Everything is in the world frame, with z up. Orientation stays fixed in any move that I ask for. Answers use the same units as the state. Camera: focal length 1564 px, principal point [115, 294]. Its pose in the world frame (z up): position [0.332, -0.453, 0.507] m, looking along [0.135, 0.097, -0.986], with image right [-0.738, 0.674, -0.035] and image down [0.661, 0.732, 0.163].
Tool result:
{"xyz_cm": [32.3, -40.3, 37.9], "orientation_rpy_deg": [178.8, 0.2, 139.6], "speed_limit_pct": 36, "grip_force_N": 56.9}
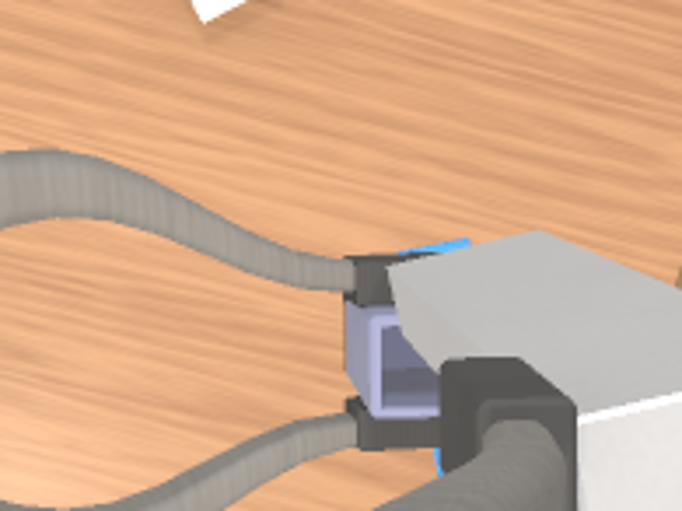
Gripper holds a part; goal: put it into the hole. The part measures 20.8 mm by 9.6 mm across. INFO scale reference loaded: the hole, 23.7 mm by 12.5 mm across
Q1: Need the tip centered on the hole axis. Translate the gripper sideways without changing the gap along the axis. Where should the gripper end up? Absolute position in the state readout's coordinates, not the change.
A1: [33.1, -38.9, 37.9]
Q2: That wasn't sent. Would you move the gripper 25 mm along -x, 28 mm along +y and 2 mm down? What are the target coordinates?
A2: [29.8, -37.5, 37.7]
